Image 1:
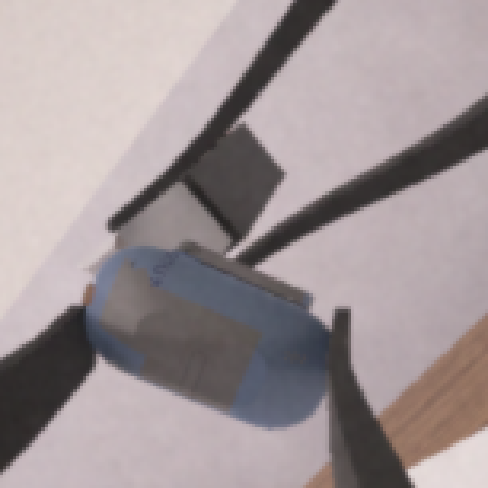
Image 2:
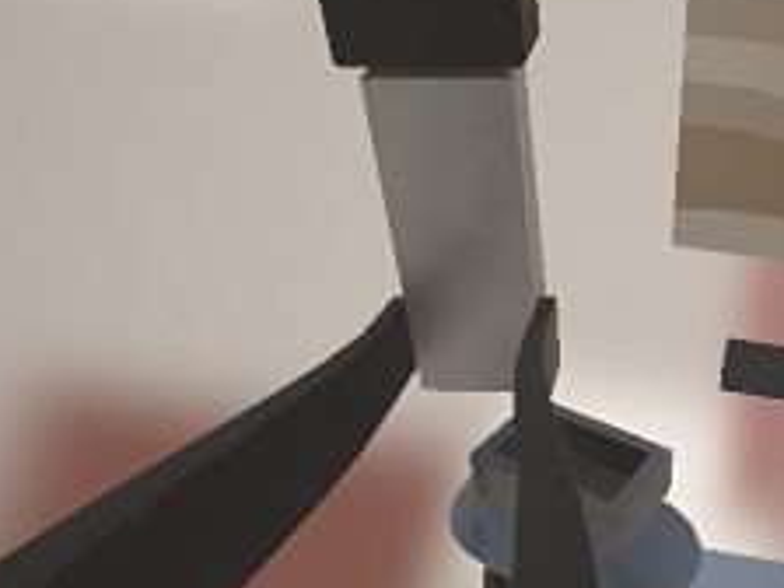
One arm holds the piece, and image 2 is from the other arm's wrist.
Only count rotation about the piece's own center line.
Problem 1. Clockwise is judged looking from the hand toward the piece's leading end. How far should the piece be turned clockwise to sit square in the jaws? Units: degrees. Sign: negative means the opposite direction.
-24
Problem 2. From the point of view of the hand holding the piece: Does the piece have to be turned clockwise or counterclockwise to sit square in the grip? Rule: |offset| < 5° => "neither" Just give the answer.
counterclockwise
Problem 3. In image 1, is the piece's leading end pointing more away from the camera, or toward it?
away
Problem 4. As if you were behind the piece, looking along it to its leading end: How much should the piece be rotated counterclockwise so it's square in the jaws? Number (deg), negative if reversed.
24
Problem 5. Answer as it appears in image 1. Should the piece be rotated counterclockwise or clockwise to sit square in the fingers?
counterclockwise
